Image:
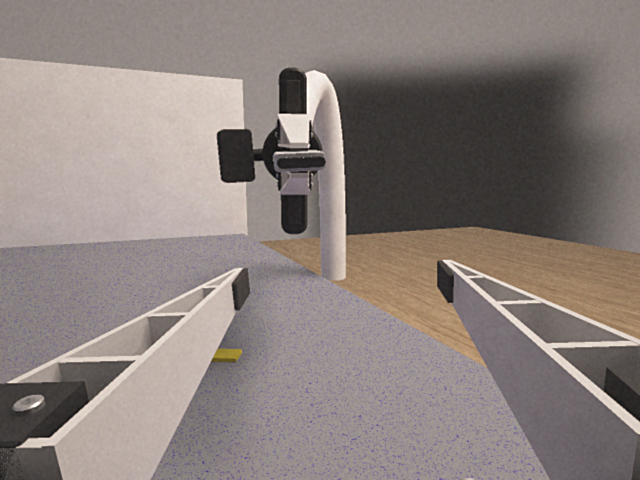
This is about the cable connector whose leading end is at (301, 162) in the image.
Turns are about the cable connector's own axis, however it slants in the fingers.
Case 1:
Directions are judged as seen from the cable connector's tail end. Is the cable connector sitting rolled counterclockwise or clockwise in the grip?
Clockwise
